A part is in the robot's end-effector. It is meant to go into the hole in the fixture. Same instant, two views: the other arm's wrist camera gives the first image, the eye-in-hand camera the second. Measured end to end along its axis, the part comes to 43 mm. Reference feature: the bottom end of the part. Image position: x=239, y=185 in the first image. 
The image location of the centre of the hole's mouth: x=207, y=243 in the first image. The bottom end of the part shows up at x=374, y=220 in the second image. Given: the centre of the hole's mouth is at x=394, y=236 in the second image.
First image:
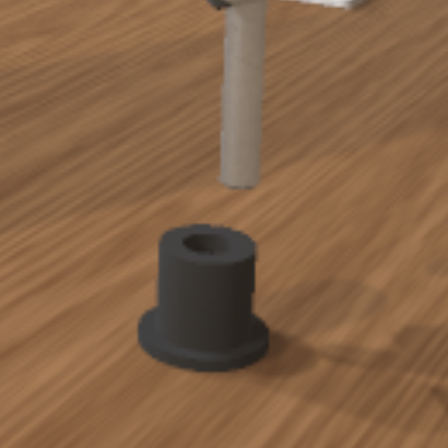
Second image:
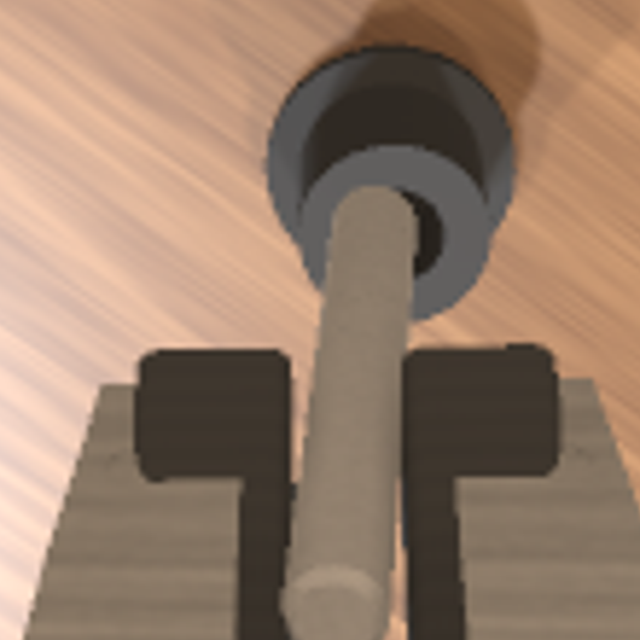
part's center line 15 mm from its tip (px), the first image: x=244, y=56
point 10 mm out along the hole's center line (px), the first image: x=212, y=159
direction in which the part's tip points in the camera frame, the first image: [-0.03, 1.00, 0.09]
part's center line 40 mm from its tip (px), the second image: x=338, y=589
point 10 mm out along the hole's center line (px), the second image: x=398, y=308
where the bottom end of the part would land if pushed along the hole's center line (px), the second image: x=373, y=177
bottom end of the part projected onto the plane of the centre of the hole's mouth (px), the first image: x=236, y=238
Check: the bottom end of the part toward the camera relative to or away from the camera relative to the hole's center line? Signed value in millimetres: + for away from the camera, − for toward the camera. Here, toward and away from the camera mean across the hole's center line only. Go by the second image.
-3.7
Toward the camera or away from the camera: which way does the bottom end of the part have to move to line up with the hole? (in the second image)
away
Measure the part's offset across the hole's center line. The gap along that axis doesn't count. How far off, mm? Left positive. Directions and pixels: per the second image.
1.1 mm
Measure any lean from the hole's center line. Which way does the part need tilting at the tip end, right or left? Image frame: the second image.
Left
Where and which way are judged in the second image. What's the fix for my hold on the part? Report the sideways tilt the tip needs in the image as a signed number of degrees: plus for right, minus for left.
-3°
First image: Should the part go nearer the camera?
Yes
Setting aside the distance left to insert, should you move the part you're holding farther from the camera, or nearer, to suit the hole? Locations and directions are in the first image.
Nearer
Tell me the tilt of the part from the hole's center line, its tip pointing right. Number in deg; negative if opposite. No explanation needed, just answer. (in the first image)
1
